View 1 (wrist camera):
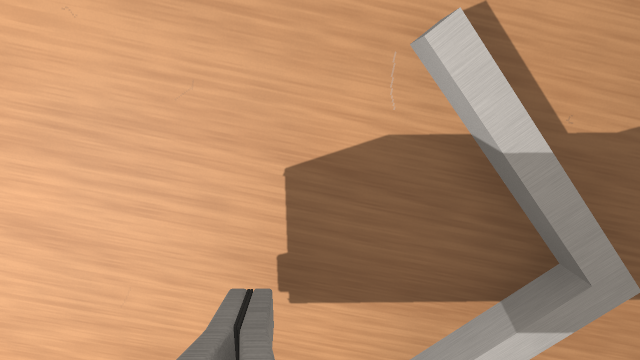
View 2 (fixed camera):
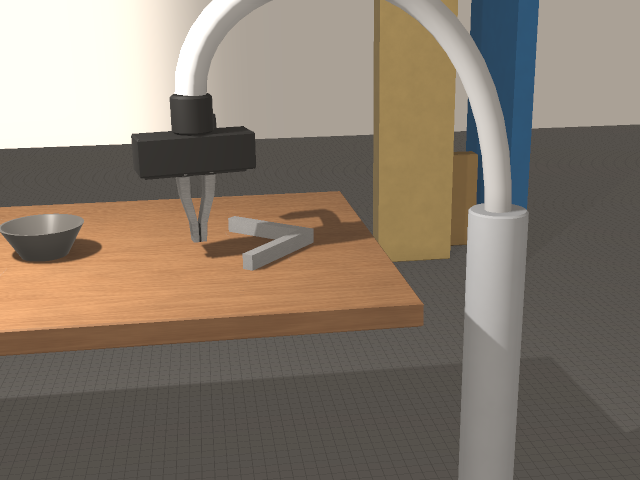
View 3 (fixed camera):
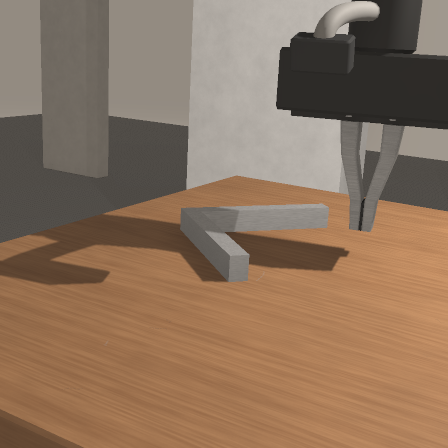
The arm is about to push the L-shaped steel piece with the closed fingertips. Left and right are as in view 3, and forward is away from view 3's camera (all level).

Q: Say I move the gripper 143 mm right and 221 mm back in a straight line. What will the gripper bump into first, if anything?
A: The bowl
